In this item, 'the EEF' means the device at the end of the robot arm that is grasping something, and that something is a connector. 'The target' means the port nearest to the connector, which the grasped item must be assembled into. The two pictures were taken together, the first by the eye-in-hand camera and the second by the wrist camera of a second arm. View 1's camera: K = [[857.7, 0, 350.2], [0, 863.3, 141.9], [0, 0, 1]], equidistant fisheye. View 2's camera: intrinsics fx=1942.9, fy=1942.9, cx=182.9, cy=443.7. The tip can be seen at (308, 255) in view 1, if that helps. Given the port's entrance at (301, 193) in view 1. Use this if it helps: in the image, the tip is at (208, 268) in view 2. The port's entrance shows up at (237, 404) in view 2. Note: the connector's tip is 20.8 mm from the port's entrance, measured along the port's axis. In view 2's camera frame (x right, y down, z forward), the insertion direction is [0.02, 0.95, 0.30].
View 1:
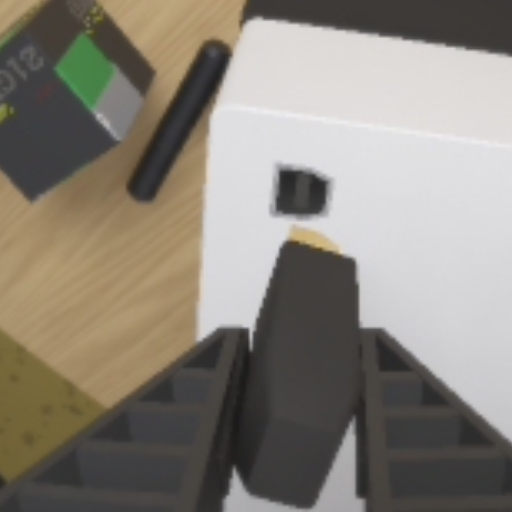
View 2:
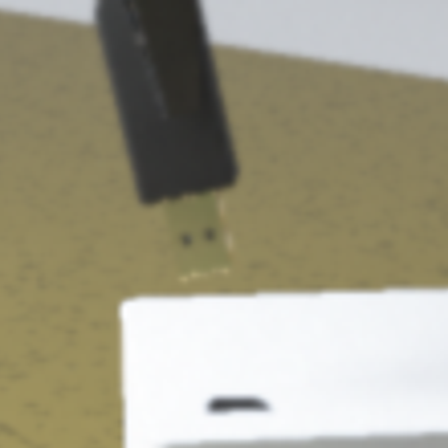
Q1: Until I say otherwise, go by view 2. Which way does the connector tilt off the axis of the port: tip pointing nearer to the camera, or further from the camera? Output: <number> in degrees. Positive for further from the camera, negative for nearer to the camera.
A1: 0.6
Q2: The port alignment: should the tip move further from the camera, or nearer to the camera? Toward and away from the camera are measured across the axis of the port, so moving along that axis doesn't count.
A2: Nearer
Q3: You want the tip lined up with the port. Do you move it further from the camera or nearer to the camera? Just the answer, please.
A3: Nearer
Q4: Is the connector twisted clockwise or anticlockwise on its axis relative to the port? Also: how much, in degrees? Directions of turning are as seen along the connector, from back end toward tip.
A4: Clockwise, 10.0 degrees
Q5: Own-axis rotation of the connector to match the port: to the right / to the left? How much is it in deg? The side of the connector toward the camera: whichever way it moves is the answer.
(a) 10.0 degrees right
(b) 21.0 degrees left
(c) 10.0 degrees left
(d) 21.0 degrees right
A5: a
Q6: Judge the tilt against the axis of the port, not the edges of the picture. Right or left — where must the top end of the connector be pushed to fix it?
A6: It must be pushed to the right.
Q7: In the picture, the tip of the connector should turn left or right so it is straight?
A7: left
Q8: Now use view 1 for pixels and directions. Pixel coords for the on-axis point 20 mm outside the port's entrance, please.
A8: (291, 270)
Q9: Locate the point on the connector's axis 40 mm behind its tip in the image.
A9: (295, 427)
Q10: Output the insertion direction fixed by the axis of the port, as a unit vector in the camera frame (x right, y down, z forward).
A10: [0.03, -0.50, 0.86]
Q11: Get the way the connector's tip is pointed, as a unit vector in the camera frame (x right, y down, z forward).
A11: [-0.01, -0.31, 0.95]
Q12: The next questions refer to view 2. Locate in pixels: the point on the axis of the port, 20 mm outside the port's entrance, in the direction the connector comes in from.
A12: (236, 275)
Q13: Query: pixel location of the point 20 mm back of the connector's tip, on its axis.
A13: (178, 138)
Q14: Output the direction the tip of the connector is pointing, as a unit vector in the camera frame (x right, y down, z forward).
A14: [0.23, 0.93, 0.30]
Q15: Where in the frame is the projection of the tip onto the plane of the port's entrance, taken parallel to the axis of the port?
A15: (210, 401)
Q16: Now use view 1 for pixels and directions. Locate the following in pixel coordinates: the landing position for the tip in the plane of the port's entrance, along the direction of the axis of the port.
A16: (317, 175)
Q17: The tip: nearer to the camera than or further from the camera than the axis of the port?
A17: Nearer
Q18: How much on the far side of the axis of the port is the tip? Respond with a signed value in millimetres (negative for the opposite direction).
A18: -3.9
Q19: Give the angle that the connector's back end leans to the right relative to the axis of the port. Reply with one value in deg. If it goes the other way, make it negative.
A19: 0.7
